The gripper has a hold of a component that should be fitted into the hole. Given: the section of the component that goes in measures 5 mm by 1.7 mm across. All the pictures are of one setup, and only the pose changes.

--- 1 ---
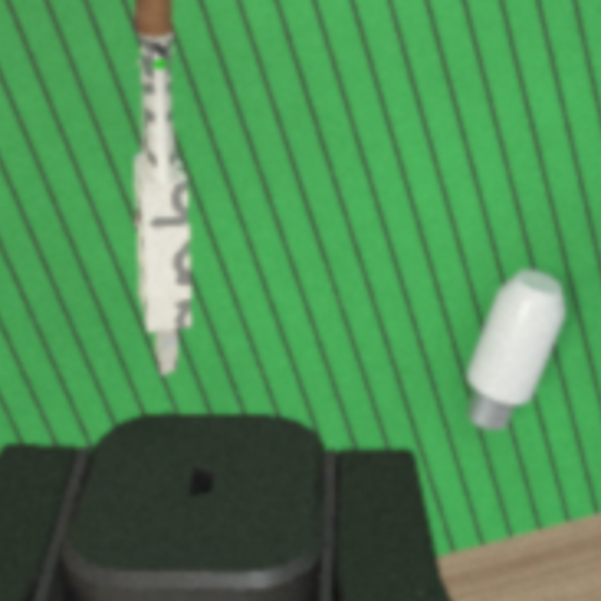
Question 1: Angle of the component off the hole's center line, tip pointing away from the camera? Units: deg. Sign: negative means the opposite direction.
0.0
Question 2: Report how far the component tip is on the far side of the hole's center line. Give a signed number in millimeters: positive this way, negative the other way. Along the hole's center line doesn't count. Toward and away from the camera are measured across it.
-1.1
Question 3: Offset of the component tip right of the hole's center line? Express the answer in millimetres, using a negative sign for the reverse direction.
-3.1
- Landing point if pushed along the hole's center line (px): (172, 488)

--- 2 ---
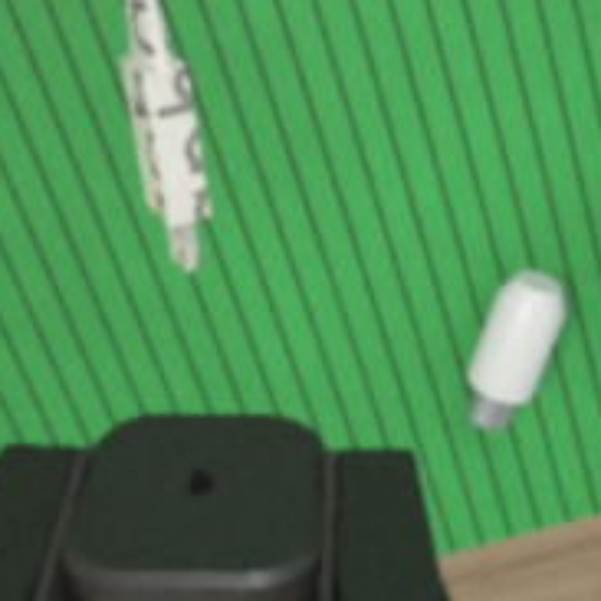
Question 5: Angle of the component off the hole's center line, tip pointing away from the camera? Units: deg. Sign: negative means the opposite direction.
-1.1
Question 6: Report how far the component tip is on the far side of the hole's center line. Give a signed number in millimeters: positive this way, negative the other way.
1.4
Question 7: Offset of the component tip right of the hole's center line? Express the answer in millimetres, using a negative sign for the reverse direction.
-0.8
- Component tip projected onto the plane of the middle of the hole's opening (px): (194, 474)

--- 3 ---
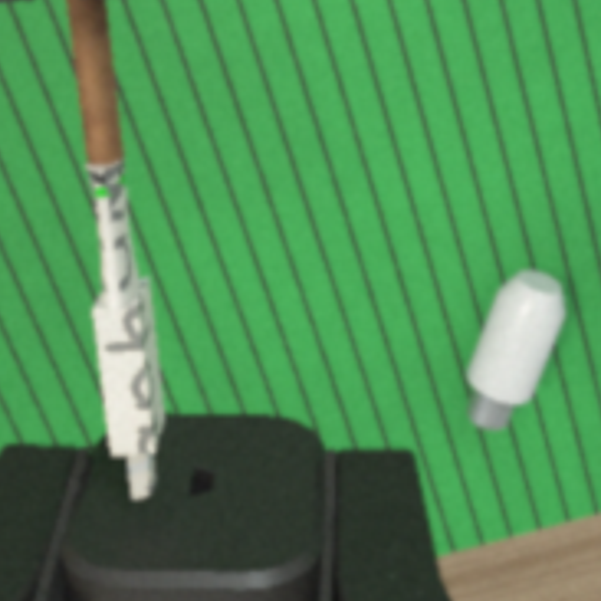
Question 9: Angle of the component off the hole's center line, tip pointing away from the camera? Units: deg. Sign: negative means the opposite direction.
-5.8
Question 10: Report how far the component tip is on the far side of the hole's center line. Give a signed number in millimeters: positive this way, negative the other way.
-4.6
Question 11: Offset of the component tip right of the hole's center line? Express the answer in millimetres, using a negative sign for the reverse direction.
-5.7
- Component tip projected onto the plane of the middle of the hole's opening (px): (146, 510)

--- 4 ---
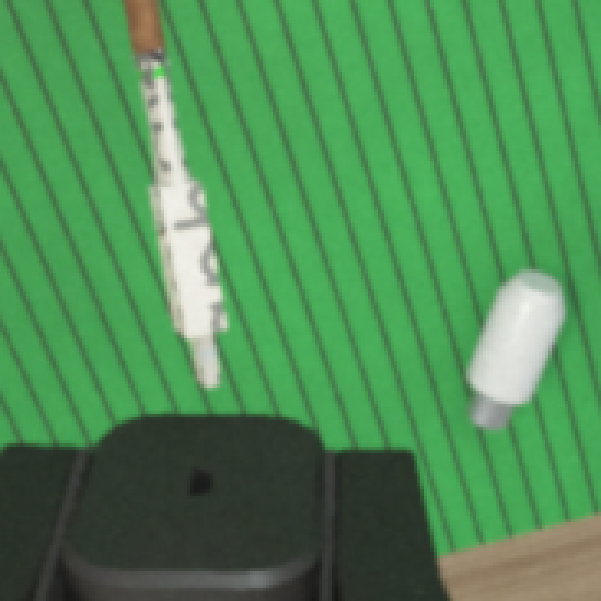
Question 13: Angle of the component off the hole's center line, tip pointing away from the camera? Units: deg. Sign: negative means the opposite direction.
-17.6
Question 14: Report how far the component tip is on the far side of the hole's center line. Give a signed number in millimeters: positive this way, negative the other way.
1.6
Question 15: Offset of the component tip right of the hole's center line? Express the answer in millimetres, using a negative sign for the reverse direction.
1.1
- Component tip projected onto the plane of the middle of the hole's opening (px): (212, 472)

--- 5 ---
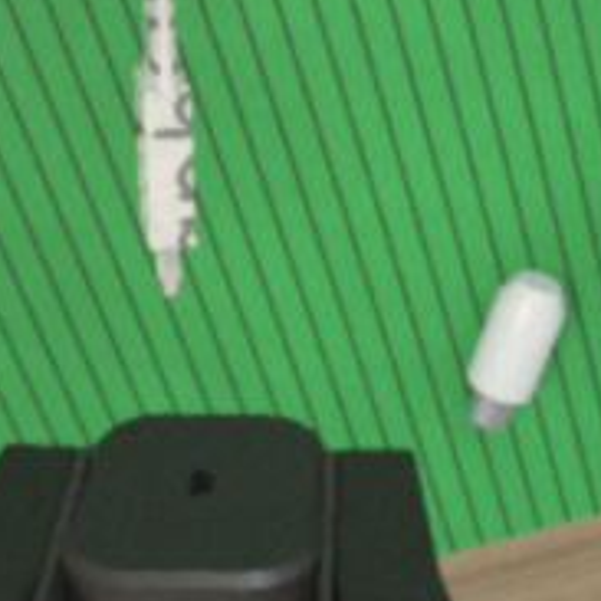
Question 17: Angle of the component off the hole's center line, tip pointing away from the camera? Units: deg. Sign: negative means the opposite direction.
0.0
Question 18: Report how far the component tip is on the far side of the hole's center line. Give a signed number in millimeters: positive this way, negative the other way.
-2.6
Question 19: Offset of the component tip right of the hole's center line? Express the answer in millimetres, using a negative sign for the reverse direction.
-2.5
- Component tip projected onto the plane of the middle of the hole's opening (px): (177, 496)

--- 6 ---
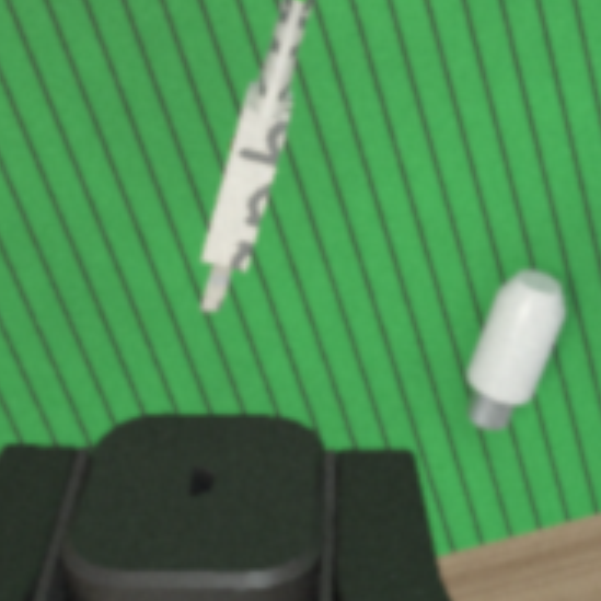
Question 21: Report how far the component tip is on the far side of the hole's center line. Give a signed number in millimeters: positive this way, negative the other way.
-5.0
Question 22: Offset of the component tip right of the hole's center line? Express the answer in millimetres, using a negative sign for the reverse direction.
1.5
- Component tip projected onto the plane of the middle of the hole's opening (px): (217, 507)

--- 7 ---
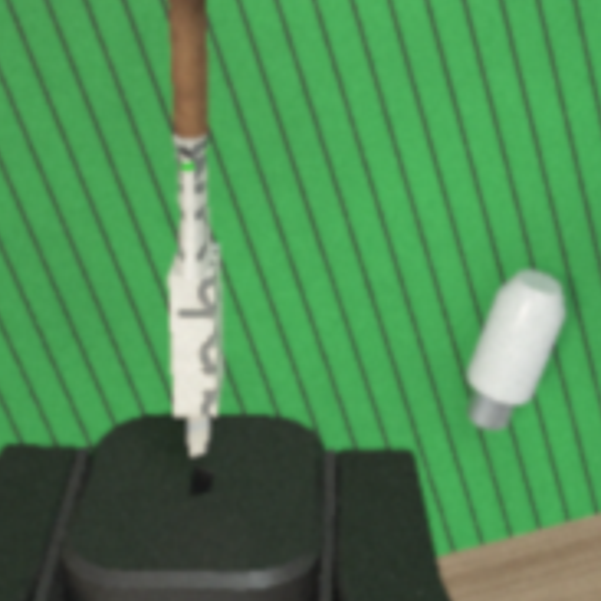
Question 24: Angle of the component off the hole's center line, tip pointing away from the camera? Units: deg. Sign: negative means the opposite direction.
0.0
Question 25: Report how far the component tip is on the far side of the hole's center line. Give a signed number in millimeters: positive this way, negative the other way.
0.0
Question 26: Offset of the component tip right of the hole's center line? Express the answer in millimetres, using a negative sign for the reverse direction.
0.0
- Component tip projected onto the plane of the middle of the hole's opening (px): (202, 481)

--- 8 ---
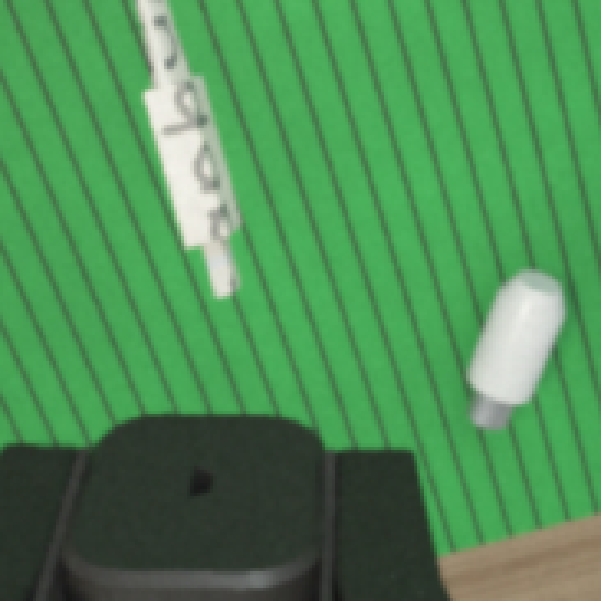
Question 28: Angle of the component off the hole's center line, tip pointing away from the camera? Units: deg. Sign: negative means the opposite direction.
-15.2
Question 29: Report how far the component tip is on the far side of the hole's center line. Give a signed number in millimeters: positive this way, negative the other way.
-1.6
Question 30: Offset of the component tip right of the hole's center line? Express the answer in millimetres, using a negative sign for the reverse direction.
3.2
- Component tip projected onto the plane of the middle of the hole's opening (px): (233, 488)
